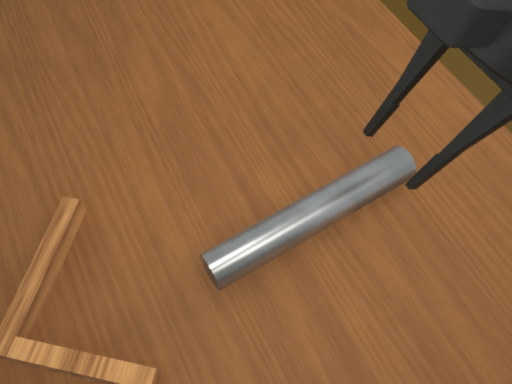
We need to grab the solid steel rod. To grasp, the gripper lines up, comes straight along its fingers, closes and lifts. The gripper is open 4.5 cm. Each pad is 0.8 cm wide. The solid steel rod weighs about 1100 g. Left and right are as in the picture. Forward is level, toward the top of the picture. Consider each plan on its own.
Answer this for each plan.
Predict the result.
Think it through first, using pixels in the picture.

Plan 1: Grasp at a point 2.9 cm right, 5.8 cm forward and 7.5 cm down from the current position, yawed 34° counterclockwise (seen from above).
Open fingertips: (368, 145) and (417, 165)
Their height above the table: 1.0 cm
Way in: clear.
The fingers overlap it by 0.7 cm from their tips.
They meet a corner or a slope.
That's too steep for friction to hold.
Answer: It slips out as the fingers close.

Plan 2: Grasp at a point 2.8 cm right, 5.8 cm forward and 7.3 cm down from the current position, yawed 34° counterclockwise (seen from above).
Open fingertips: (368, 143) and (417, 163)
Their height above the table: 1.3 cm
Way in: clear.
The fingers overlap it by 0.6 cm from their tips.
They meet a corner or a slope.
That's too steep for friction to hold.
Answer: It slips out as the fingers close.
